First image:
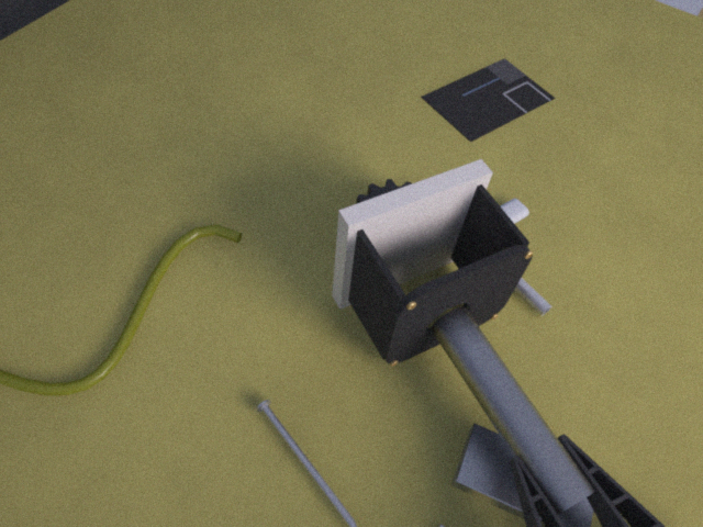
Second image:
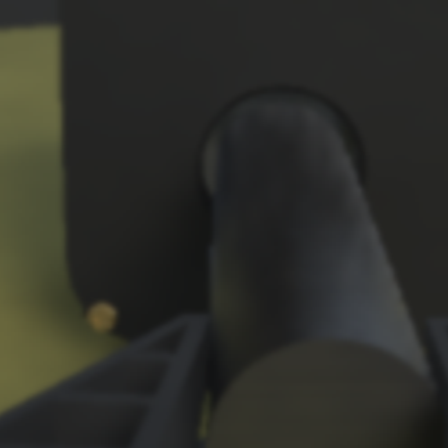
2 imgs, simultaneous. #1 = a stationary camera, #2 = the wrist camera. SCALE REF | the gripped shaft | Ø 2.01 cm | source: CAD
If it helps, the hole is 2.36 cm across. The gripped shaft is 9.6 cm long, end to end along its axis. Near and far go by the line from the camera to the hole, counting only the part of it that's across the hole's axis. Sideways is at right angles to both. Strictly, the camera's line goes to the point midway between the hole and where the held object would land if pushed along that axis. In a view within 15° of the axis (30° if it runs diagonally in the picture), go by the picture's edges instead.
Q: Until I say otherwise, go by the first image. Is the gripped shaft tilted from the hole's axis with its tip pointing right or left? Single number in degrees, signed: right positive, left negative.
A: 0
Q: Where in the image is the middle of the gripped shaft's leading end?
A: (448, 319)
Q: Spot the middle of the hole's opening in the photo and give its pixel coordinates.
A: (448, 319)
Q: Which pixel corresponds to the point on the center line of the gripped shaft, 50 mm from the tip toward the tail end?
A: (508, 408)
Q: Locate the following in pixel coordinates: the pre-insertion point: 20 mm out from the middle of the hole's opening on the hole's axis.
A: (470, 353)
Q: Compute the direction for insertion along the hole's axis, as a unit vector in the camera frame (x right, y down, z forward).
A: [-0.46, -0.75, 0.47]
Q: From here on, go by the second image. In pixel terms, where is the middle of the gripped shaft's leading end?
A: (281, 168)
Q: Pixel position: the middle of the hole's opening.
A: (281, 169)
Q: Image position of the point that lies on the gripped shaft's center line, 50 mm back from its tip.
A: (299, 274)
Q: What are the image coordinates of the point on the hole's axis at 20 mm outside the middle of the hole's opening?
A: (286, 205)
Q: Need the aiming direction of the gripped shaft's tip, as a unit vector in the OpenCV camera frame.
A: [-0.03, -0.19, 0.98]
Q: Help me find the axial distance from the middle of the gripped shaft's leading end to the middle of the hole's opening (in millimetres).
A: 0.2 mm
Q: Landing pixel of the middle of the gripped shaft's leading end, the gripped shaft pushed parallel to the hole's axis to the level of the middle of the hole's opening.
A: (281, 168)
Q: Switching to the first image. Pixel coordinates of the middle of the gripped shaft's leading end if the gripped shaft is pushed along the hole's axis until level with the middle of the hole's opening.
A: (448, 319)
